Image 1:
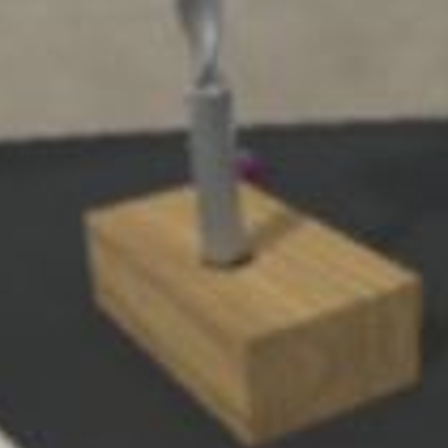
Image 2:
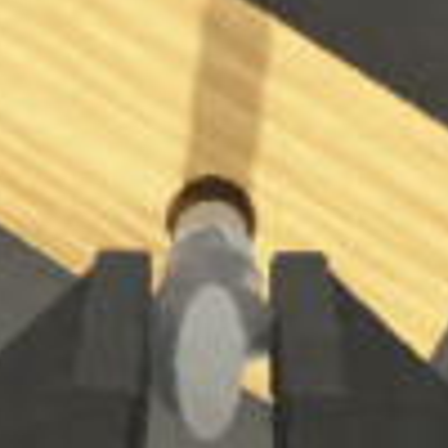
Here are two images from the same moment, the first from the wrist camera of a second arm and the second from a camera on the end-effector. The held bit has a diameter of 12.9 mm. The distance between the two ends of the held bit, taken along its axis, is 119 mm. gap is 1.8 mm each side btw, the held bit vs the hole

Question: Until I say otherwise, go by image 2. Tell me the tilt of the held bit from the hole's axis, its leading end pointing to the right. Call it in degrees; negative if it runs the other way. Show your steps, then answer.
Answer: Leading end at (211, 237)
50 mm back along its center line: (210, 269)
If it were straight, that would be at (215, 267)
The difference has a component of 4.6 px to the left
At about 7.18 px/mm, that's 4.6 / 7.18 = 0.6 mm
Its back end leans asin(0.6 / 50) = 1° that way, so its leading end points to the right
Final answer: +1
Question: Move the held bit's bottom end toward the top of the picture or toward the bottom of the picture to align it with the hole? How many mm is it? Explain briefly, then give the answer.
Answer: Leading end at (211, 237), hole at (211, 221)
Gap along the axis ≈ 1.8 mm
Pushed straight in, it lands at (210, 236)
Its miss has a component of 14.6 px toward the bottom of the picture
Scale that way ≈ 5.65 px/mm
Offset = 14.6 / 5.65 = 2.6 mm
Final answer: 2.6 mm up
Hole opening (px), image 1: (228, 259)
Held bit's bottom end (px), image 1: (223, 257)
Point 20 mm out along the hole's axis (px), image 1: (223, 197)
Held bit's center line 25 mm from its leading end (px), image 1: (216, 178)
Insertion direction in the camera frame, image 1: [0.10, 0.92, 0.38]
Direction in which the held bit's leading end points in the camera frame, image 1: [0.11, 0.92, 0.38]
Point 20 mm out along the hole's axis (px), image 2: (213, 230)
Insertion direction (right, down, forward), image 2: [0.01, 0.14, 0.99]
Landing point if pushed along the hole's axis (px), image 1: (223, 262)
